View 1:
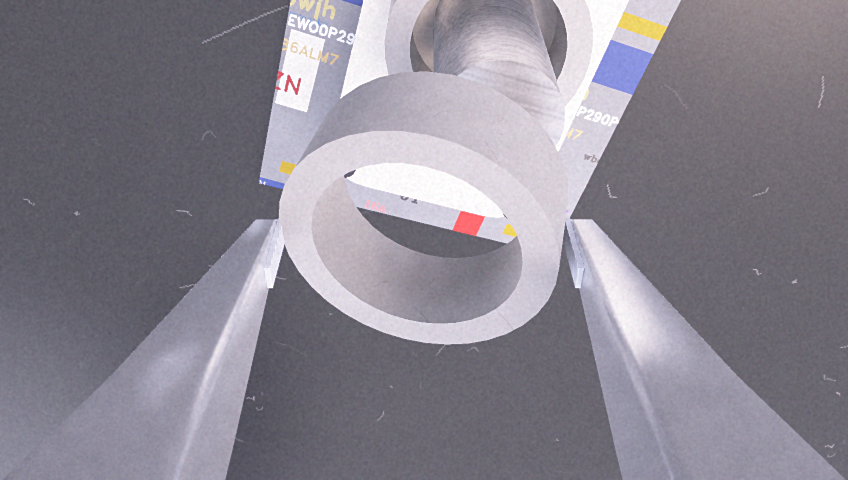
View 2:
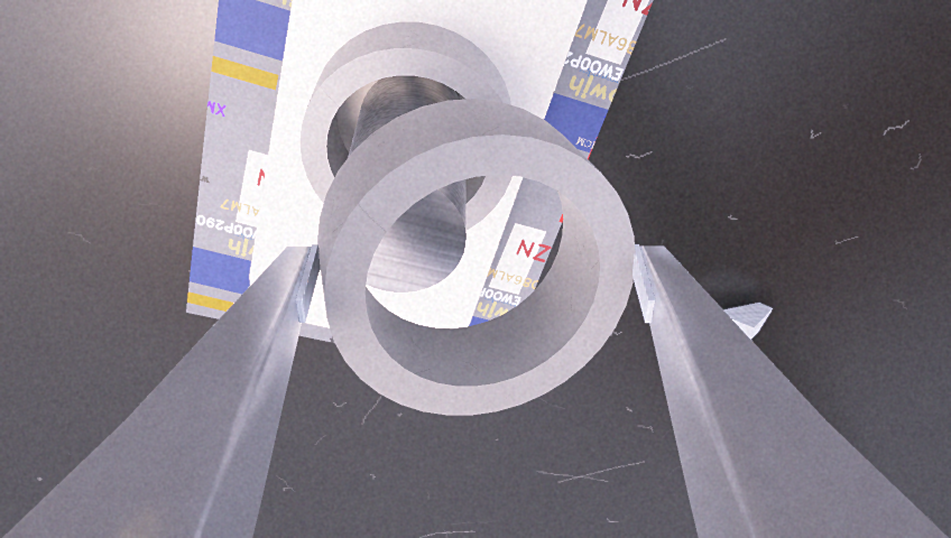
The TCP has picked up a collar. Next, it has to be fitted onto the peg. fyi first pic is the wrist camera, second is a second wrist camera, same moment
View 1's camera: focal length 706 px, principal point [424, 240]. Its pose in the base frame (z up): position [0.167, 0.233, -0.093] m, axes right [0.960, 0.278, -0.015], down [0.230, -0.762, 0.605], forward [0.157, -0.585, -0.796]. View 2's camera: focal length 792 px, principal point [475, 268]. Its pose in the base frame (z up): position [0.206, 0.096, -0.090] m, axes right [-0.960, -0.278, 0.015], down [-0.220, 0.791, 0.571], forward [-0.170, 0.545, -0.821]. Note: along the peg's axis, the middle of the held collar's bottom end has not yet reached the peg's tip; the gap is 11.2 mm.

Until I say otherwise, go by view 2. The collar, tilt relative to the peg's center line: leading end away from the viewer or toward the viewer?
Away

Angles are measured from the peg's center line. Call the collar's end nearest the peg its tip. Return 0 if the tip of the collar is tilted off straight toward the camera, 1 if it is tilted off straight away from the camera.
1

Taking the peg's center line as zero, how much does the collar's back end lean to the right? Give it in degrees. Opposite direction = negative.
12

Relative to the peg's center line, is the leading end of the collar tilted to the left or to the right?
Left

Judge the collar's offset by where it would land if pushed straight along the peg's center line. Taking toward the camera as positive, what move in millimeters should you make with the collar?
-8.2 mm

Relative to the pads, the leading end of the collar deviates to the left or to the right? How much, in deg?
Left, 13°

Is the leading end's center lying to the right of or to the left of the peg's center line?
Right

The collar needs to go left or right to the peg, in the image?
Left

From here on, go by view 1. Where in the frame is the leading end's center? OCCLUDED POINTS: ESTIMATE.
[437, 186]

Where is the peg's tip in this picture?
[498, 122]

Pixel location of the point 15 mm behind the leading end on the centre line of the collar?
[417, 241]

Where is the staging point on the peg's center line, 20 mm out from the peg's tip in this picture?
[507, 179]

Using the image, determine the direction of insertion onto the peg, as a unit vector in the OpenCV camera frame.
[0.01, -0.61, 0.80]

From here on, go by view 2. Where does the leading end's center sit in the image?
[461, 237]

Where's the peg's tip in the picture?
[398, 238]

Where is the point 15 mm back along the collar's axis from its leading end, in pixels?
[482, 280]

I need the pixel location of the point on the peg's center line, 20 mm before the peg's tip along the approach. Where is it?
[390, 303]

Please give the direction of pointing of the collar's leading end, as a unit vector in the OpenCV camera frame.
[-0.23, -0.47, 0.85]

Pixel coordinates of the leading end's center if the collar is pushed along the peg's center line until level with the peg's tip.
[461, 203]

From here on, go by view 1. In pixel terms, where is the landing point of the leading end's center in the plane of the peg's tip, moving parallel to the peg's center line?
[437, 155]
